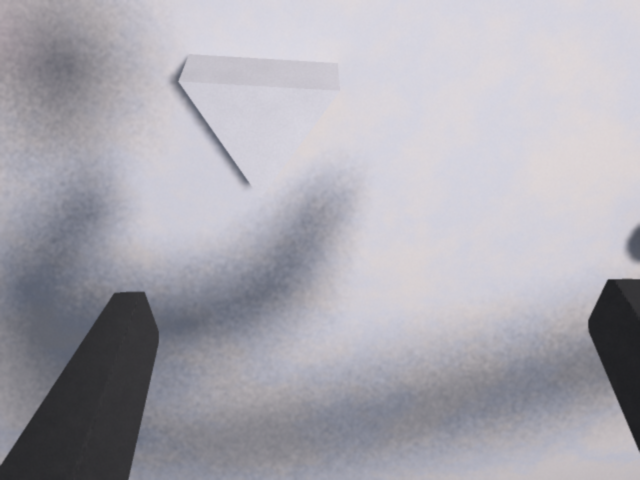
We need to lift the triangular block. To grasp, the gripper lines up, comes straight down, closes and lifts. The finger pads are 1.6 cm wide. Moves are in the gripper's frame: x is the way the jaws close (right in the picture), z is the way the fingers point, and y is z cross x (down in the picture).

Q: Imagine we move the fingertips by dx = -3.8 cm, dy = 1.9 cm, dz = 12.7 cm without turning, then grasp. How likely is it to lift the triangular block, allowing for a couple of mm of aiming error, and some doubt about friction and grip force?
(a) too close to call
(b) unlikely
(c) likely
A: a
